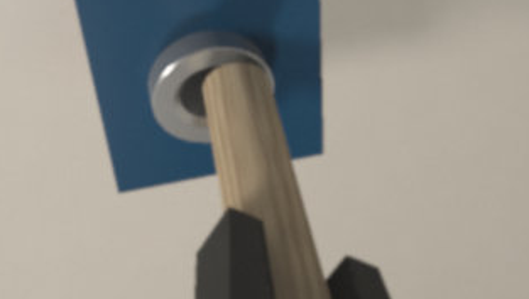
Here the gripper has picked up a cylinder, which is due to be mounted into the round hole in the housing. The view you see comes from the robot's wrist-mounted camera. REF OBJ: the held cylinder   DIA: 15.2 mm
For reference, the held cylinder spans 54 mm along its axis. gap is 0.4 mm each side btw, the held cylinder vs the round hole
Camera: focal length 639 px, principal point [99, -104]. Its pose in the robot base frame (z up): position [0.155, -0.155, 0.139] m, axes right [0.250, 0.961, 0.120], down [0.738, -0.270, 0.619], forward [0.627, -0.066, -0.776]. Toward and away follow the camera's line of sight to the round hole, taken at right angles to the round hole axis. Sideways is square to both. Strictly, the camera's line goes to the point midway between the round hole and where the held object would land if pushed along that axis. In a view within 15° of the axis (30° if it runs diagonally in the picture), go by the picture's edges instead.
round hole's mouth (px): [213, 97]
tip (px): [234, 79]
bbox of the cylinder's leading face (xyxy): [210, 62, 258, 96]
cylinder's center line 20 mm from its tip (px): [251, 153]
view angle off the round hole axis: 45°
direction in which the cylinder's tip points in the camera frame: [0.01, -0.53, 0.85]
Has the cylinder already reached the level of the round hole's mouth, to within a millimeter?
yes
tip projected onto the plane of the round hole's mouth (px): [233, 76]
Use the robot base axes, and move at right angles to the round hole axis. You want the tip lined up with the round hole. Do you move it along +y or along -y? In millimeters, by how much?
6 mm -y
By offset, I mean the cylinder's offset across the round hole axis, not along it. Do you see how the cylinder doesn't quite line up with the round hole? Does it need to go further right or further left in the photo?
It needs to go further left.
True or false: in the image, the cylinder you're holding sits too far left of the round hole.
False
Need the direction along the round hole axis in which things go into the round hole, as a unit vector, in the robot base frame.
[0.23, -0.03, -0.97]
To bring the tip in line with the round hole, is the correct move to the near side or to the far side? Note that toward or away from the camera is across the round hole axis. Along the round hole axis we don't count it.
far side
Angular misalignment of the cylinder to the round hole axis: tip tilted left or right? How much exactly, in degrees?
7° right
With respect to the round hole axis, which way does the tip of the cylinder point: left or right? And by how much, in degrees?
7° right
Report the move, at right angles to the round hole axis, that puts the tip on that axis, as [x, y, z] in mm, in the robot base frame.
[4.5, -5.8, 1.2]
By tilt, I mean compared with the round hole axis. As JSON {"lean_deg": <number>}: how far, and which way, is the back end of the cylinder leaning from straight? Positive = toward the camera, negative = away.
{"lean_deg": -4}
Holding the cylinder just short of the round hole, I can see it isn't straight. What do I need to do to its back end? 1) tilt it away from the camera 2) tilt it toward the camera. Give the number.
2
